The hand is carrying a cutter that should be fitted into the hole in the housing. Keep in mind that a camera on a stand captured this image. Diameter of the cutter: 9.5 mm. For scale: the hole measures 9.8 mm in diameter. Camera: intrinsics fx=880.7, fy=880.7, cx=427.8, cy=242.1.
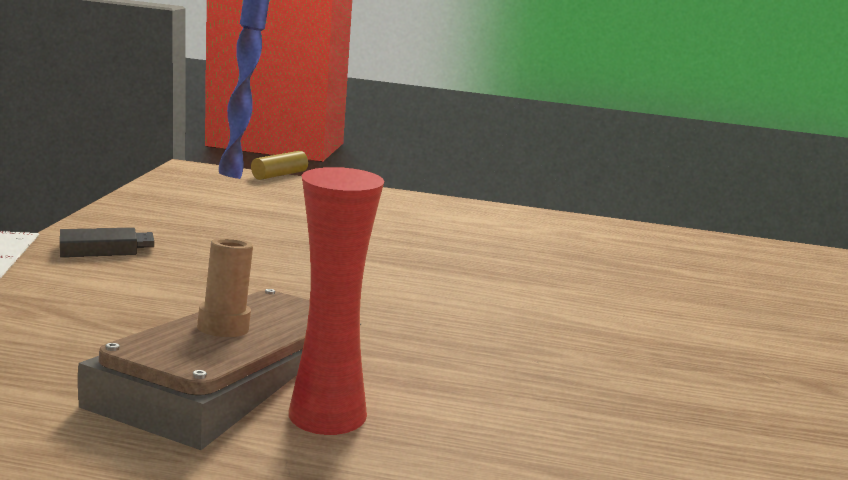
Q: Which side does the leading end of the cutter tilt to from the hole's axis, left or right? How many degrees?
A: 2° left
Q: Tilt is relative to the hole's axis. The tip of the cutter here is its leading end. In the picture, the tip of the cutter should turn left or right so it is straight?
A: right
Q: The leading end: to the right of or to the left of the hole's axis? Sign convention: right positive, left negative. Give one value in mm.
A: -4
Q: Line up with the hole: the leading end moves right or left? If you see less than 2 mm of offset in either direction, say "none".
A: Right
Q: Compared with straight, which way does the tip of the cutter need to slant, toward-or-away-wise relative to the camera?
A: Toward the camera
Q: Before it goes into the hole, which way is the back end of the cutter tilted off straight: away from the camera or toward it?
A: The back end is tilted 5° toward the camera.
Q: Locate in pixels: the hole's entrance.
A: [232, 242]
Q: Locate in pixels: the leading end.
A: [229, 175]
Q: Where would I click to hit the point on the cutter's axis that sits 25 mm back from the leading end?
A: [239, 114]
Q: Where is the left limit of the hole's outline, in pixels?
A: [219, 241]
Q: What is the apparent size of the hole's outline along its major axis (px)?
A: 25
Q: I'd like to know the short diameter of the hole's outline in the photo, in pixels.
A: 6
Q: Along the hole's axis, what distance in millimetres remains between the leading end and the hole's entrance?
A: 27 mm
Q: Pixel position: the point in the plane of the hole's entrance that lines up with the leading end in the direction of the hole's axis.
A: [222, 240]
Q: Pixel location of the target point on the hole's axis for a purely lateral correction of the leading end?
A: [239, 177]
